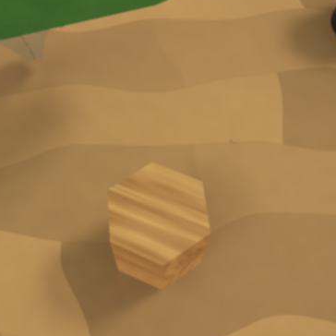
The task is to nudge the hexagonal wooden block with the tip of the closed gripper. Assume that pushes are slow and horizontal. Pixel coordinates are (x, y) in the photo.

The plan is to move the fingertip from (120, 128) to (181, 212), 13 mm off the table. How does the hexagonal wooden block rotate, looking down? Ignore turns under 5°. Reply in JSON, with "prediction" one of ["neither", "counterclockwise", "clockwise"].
{"prediction": "clockwise"}

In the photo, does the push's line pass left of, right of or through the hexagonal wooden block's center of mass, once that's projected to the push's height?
Right of it
